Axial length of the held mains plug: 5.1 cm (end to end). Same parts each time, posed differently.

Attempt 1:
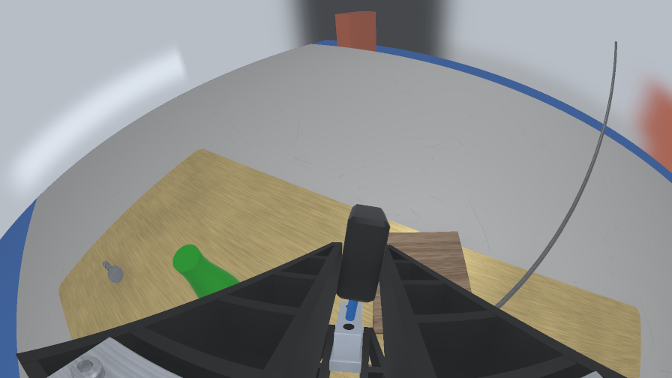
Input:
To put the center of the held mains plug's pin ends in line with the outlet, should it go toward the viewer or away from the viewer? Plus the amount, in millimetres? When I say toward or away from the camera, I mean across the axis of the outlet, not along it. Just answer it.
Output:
2.6 mm toward
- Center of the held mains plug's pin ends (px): (350, 308)
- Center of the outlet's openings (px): (350, 316)
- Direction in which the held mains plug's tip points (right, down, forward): [-0.15, 0.99, 0.09]

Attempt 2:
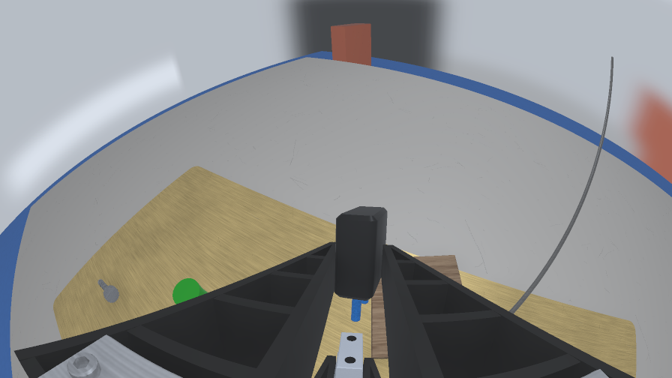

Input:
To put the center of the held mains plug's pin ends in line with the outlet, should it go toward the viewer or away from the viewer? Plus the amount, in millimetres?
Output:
6.0 mm toward
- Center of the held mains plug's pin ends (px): (360, 310)
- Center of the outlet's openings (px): (350, 348)
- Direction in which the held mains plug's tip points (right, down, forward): [-0.02, 1.00, 0.03]

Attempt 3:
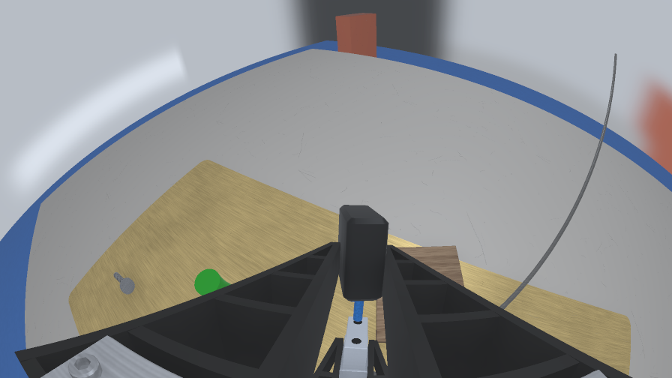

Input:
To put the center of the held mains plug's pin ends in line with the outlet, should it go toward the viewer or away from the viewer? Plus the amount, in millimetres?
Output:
8.2 mm away
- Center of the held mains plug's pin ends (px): (354, 309)
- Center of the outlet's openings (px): (357, 331)
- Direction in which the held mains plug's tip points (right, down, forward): [-0.03, 1.00, 0.08]

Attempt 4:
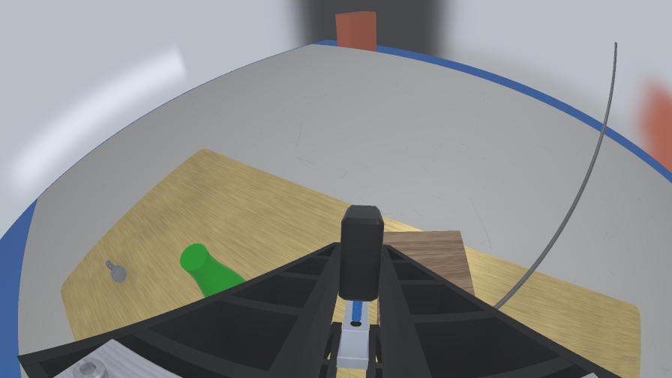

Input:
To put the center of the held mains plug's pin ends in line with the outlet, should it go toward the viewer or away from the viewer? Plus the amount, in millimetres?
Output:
0.0 mm
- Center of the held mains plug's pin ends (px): (357, 309)
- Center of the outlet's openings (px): (356, 313)
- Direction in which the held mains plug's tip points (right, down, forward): [-0.03, 1.00, 0.08]

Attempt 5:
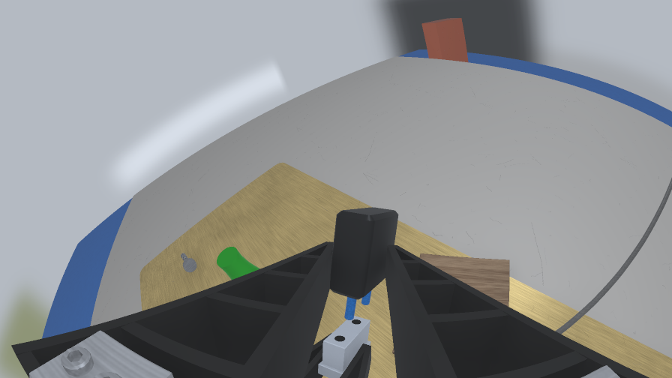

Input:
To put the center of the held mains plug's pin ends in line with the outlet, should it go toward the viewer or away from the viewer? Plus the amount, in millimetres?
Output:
3.2 mm away
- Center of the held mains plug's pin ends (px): (357, 310)
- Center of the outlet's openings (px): (348, 329)
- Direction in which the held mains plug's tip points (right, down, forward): [-0.11, 0.99, 0.03]

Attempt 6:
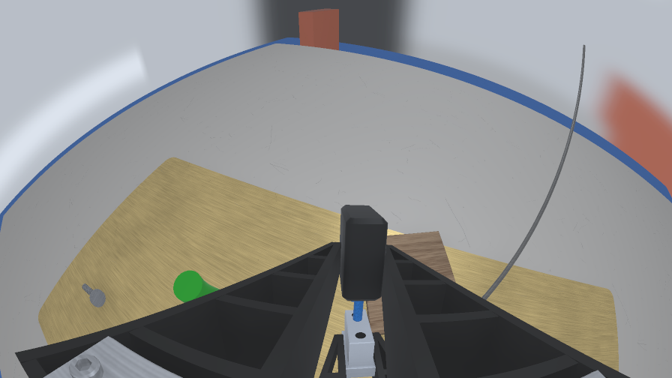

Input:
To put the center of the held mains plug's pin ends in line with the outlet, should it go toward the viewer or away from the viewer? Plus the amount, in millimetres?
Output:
1.1 mm away
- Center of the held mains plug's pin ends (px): (355, 309)
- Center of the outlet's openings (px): (358, 324)
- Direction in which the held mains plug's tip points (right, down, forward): [-0.03, 1.00, 0.08]

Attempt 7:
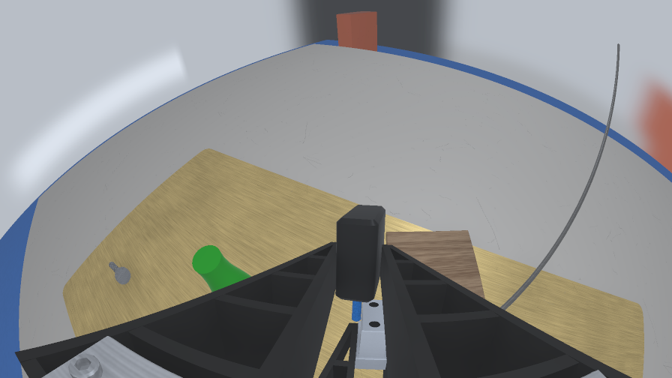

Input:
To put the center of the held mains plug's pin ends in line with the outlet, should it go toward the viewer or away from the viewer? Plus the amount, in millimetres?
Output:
0.2 mm toward
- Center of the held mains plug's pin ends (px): (359, 309)
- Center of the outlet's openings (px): (374, 313)
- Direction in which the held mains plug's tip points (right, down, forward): [-0.01, 1.00, 0.09]

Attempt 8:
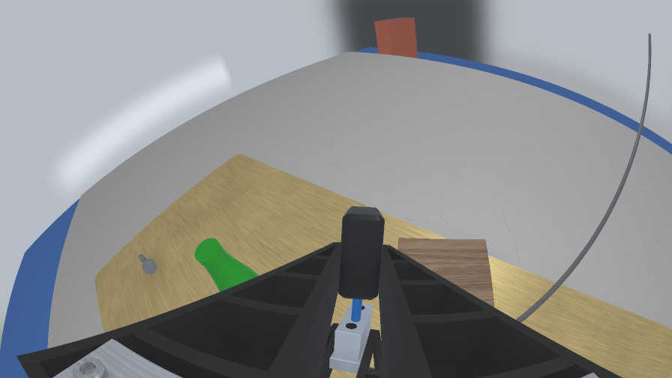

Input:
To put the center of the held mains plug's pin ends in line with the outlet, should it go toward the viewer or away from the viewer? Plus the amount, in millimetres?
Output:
0.2 mm toward
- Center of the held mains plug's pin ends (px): (356, 310)
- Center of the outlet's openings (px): (355, 316)
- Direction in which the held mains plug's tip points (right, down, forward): [-0.05, 1.00, 0.02]
